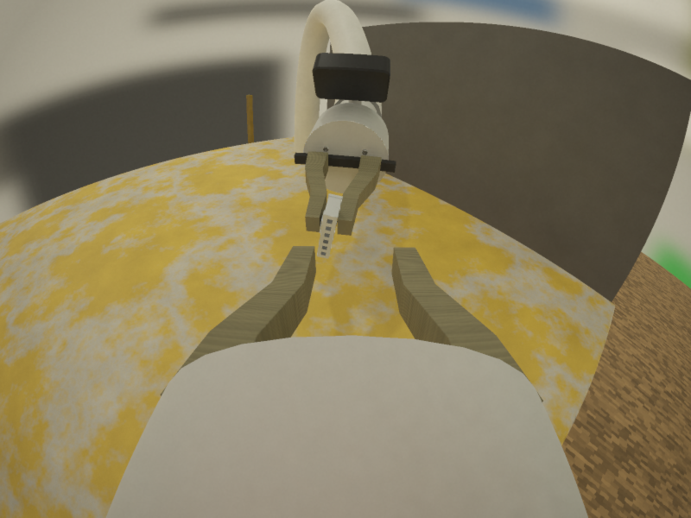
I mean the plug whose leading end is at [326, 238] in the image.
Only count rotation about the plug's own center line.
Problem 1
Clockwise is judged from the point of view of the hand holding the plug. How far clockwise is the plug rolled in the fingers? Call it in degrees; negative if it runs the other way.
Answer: -8.8

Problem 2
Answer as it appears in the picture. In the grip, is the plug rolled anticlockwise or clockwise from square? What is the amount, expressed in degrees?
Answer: 8.8° clockwise

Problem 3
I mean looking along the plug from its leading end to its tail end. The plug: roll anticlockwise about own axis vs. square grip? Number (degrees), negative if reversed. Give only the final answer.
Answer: -8.8
